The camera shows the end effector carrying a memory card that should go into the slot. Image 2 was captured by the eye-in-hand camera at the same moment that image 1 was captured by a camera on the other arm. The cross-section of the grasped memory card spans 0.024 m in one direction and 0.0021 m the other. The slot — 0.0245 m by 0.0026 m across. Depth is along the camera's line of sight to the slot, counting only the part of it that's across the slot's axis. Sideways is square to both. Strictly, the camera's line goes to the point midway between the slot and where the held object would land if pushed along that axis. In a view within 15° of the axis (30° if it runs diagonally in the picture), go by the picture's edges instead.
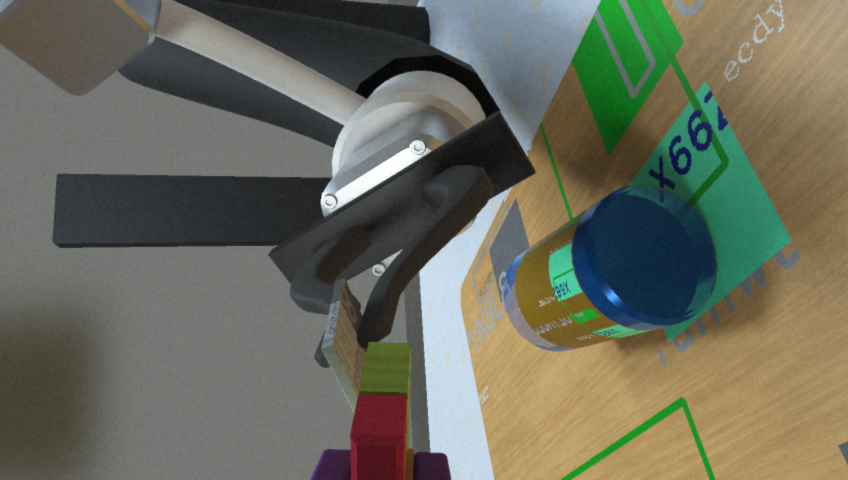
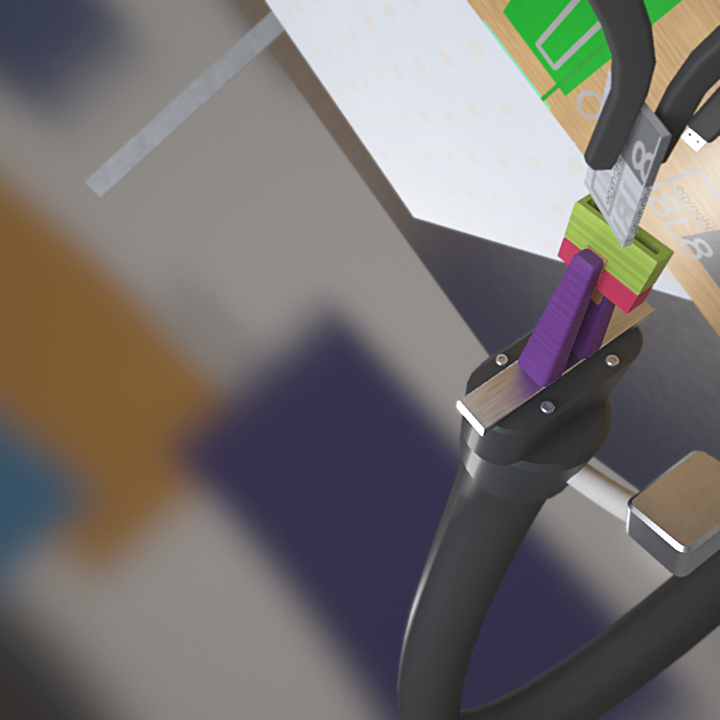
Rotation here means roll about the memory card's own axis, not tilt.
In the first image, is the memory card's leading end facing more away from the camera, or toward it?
Toward
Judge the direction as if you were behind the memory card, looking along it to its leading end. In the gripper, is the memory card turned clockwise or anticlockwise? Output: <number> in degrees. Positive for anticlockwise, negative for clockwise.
11
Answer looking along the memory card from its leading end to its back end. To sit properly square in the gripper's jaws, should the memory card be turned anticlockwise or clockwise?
Anticlockwise
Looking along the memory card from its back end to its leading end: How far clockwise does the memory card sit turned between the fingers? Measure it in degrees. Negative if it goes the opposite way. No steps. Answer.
-11
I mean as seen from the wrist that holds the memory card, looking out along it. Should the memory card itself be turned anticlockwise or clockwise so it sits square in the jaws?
Clockwise
